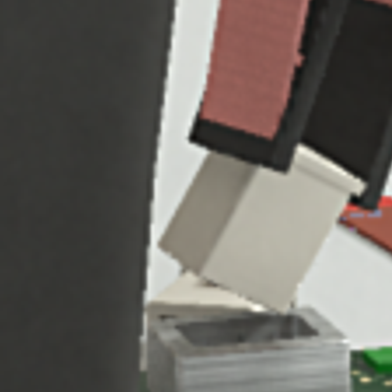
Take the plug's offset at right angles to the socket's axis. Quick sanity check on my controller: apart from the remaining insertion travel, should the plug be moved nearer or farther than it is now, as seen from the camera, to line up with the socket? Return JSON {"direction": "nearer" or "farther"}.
{"direction": "nearer"}
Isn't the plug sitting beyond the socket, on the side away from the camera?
Yes
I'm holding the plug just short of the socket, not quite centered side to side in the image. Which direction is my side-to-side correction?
Rightward.
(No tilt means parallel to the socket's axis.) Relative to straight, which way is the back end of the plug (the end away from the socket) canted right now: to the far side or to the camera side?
Far side
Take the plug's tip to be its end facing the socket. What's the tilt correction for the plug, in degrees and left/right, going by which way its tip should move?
30° right
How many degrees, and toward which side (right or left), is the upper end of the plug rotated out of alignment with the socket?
30° to the right
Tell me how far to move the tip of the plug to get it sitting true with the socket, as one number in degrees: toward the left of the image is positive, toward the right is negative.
-30°
